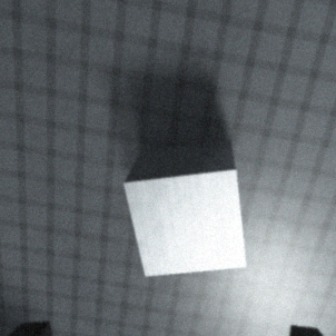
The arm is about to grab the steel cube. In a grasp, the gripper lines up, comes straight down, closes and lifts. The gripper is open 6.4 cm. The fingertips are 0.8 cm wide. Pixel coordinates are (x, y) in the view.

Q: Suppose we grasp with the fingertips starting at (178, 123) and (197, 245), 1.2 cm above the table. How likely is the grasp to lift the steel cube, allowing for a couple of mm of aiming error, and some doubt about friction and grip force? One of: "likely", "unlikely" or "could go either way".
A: likely
